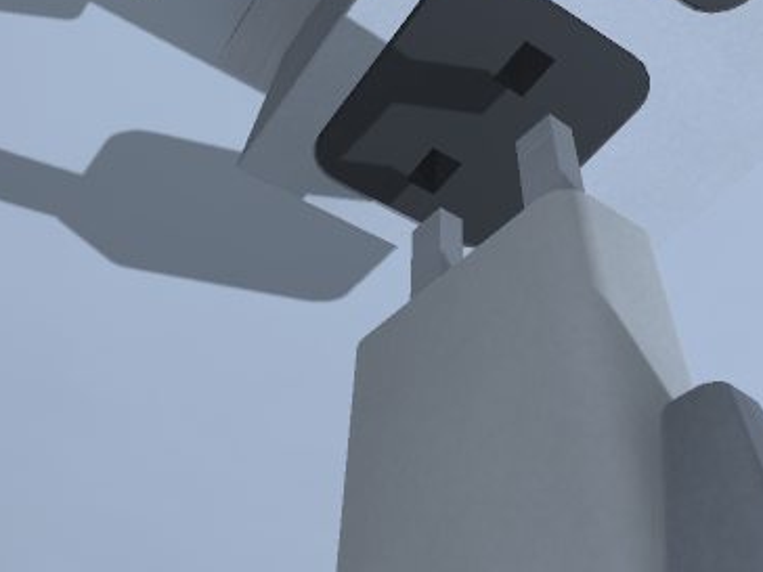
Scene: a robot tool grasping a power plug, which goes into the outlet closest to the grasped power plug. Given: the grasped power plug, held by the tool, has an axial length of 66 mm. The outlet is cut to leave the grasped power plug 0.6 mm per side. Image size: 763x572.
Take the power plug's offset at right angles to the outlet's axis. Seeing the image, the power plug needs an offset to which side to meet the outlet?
The left
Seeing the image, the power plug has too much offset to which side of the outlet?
The right
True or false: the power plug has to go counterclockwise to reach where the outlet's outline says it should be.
True.
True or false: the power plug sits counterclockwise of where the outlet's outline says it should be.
False.
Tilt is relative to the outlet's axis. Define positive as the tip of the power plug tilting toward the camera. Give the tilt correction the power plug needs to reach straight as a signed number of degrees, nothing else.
-4
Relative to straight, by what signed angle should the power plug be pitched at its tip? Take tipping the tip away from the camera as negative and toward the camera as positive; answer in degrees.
-4°
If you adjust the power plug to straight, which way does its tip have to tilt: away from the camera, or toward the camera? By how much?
Away from the camera, 4 degrees
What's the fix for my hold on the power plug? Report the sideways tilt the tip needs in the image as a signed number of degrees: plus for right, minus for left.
3°
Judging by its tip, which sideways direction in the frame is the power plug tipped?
Left
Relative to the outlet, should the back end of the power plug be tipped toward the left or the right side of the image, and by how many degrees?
Toward the left side, 3 degrees
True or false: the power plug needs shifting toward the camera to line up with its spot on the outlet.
True
